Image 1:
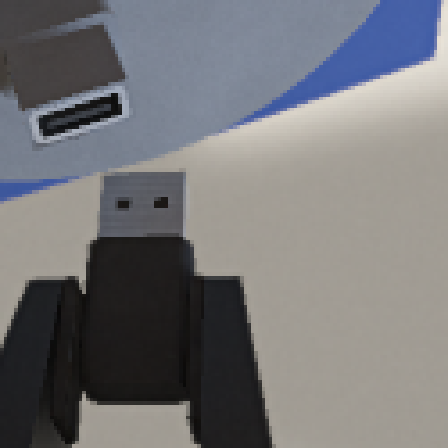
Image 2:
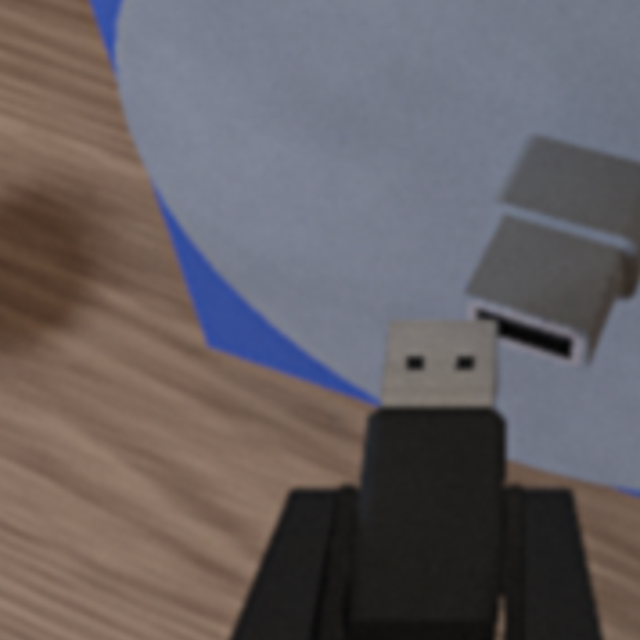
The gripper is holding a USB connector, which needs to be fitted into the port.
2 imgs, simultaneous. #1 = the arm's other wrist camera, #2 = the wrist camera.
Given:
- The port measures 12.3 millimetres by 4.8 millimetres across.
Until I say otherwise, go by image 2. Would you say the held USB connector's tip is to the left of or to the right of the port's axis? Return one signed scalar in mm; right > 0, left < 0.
-8

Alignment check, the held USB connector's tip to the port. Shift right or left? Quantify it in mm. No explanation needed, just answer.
8 mm right

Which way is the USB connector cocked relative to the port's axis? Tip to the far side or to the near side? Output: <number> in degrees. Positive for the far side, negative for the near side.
+9

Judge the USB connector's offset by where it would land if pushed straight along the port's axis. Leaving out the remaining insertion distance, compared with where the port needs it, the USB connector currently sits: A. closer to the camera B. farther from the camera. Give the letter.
A

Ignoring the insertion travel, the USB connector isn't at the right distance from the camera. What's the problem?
It's too close to the camera.

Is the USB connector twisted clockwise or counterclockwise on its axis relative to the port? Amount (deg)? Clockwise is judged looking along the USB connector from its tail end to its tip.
0°

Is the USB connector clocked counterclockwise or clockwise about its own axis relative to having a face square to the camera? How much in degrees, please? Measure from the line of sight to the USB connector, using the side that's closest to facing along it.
5° counterclockwise
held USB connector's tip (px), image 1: x=145, y=180
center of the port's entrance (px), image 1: x=80, y=115
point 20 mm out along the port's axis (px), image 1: x=120, y=219
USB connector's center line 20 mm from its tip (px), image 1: x=139, y=300
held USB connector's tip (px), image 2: x=443, y=331
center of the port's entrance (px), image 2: x=523, y=333
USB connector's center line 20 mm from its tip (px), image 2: x=432, y=497
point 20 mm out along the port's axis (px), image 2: x=456, y=479
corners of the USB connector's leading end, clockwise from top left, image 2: x=388, y=318, x=497, y=318, x=498, y=343, x=391, y=343
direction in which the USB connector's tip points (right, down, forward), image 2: [0.00, -0.66, 0.75]
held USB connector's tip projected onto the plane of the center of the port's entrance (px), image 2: x=472, y=275
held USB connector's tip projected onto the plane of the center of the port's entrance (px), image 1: x=128, y=140
